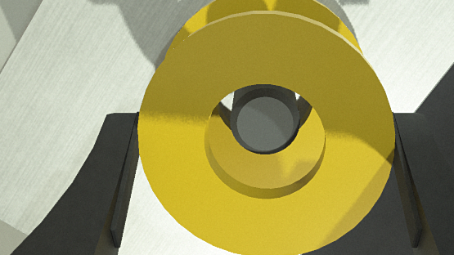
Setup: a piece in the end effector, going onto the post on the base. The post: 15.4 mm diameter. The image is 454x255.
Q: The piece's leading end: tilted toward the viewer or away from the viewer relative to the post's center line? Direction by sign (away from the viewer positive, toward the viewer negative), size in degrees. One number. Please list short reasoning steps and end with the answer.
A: If it were straight, the piece would be seen about 19° from end-on
It's seen about 19° from end-on
Its rear end leans 19 - 19 = 0°
So: 0
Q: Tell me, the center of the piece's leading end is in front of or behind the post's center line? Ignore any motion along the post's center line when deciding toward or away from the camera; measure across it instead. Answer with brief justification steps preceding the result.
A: Leading end at (266,134), post at (265,124)
Gap along the axis ≈ 2.1 mm
Pushed straight on, it lands at (266,131)
Its miss has a component of 7.3 px away from the viewer
Scale that way ≈ 4.37 px/mm
Offset = 7.3 / 4.37 = 1.7 mm
So: Behind
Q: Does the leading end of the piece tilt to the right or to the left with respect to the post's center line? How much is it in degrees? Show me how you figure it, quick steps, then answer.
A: Leading end at (266,134)
10 mm back along its center line: (262,150)
If it were straight, that would be at (266,151)
The difference has a component of 3.7 px to the left
At about 5.03 px/mm, that's 3.7 / 5.03 = 0.7 mm
Its rear end leans asin(0.7 / 10) = 4° that way, so its leading end points to the right
So: Right, 4°
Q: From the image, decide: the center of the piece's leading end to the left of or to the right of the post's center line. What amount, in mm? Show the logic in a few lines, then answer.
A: Leading end at (266,134), post at (265,124)
Gap along the axis ≈ 2.1 mm
Pushed straight on, it lands at (266,131)
Its miss has a component of 0.8 px to the right
Scale that way ≈ 4.61 px/mm
Offset = 0.8 / 4.61 = 0.2 mm
So: Right, 0.2 mm
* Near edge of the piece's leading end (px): (263,10)
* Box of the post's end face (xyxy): [237, 97, 293, 150]
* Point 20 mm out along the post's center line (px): (265,157)
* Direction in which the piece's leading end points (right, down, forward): [0.07, -0.29, 0.96]
